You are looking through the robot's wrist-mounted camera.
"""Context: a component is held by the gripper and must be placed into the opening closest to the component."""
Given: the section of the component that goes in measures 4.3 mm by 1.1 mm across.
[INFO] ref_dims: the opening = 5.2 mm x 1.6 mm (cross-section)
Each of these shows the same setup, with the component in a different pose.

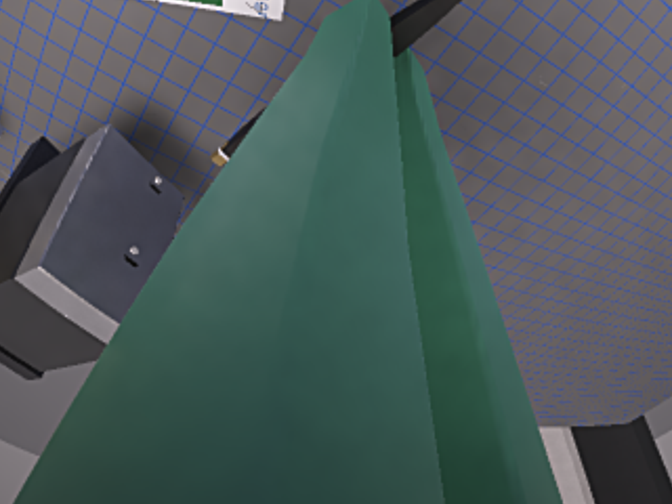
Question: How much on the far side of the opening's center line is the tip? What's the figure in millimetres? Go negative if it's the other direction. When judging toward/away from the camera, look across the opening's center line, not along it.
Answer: -3.2
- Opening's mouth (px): [155, 188]
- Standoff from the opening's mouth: 25.1 mm

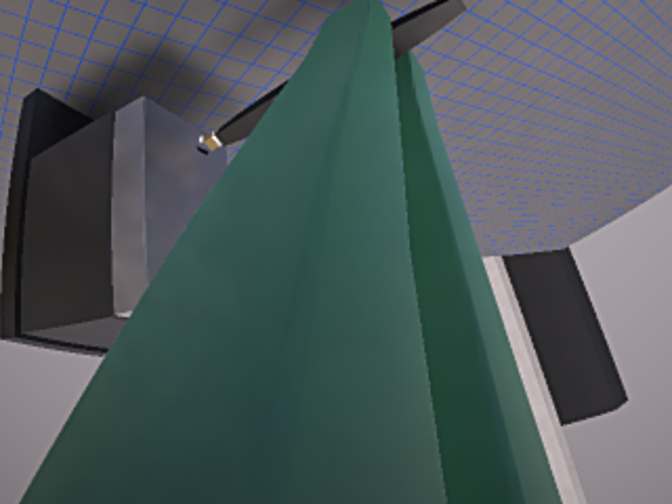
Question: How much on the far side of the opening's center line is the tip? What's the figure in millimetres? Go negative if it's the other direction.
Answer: -2.5
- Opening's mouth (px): [202, 150]
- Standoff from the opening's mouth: 4.1 mm

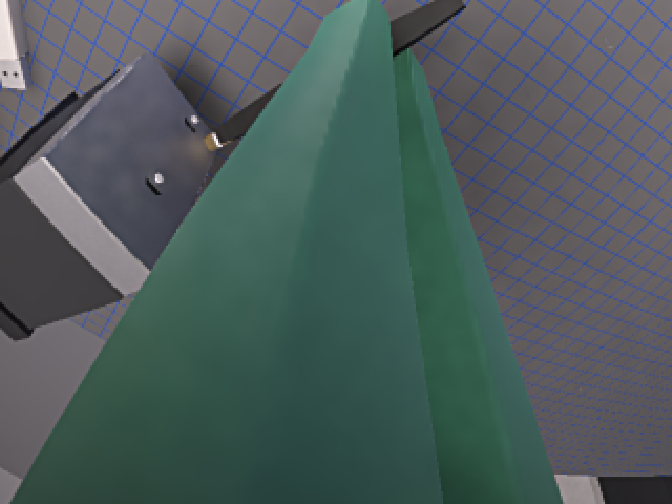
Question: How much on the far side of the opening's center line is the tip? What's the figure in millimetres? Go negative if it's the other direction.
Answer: 2.0
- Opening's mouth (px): [190, 126]
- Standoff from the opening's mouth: 0.6 mm

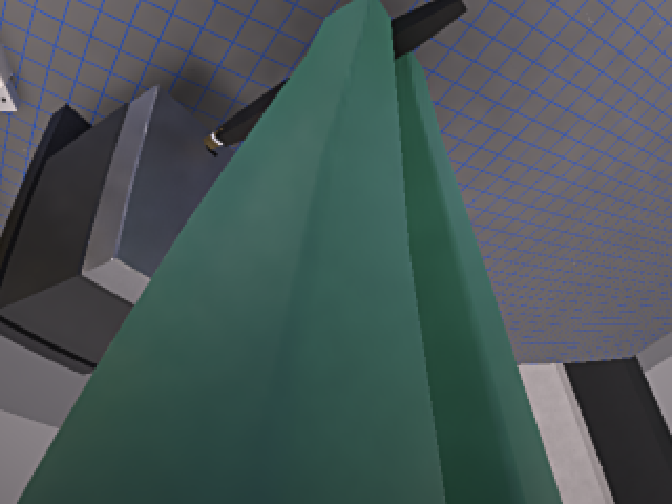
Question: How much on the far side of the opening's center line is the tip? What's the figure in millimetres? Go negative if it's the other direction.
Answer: -1.2
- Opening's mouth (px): [211, 151]
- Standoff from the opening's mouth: 0.8 mm

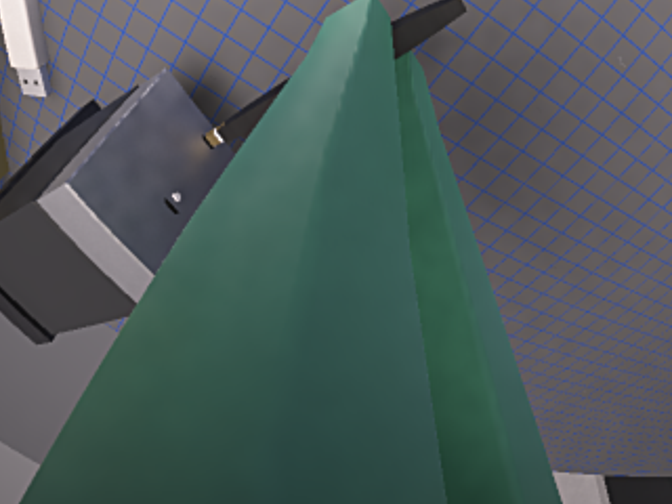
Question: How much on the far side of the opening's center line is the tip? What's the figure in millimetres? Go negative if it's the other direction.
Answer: 0.0
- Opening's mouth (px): [207, 142]
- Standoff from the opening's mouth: 0.9 mm

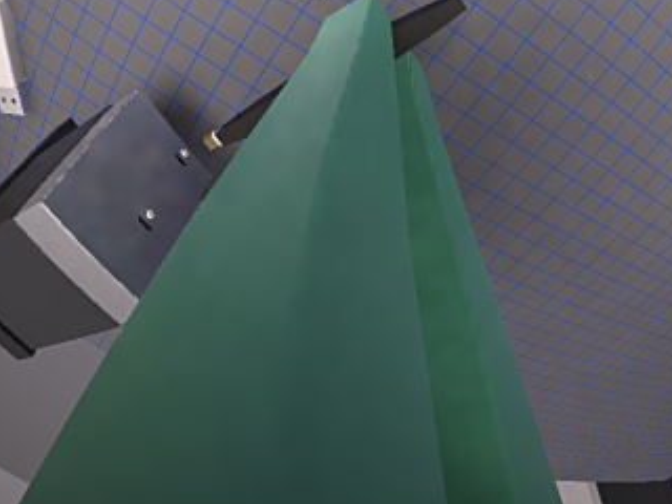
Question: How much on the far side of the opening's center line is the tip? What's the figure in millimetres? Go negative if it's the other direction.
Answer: 0.0
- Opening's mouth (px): [180, 160]
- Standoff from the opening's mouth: 10.3 mm

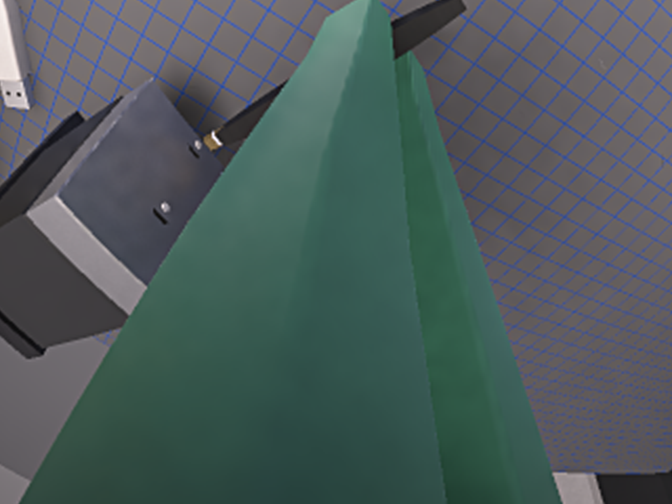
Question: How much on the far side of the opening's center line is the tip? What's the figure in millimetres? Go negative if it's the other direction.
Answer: 0.1
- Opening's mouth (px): [193, 152]
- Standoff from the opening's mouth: 5.0 mm

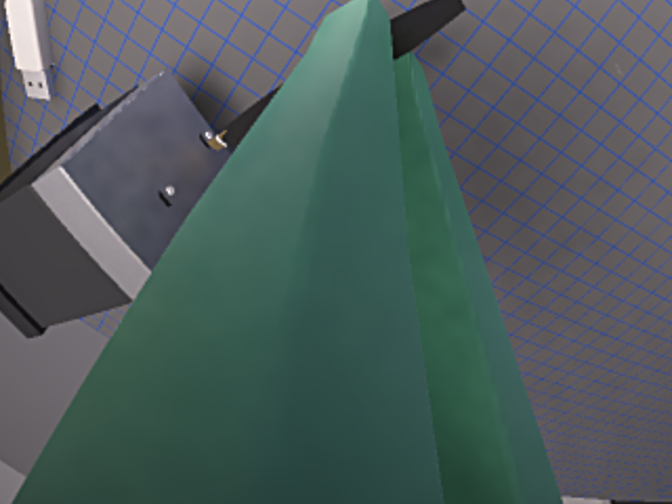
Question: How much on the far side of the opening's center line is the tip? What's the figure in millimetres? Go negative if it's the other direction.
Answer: -1.1
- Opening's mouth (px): [204, 141]
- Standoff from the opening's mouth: 2.7 mm
